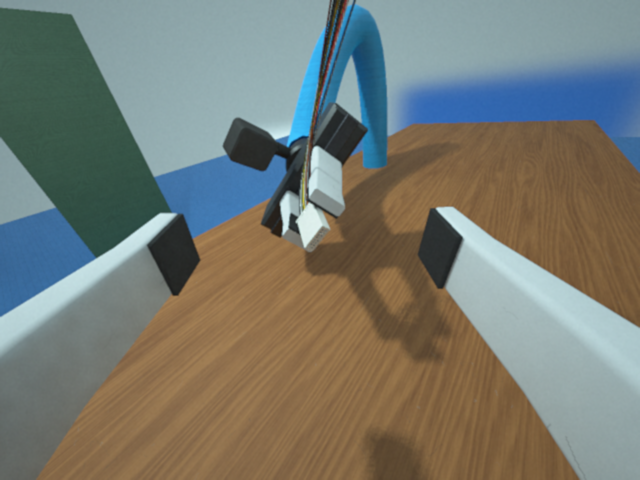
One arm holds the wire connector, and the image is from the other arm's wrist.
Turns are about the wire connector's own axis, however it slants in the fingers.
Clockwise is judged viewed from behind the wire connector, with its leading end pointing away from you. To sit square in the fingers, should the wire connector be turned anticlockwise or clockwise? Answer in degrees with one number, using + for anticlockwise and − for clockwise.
0
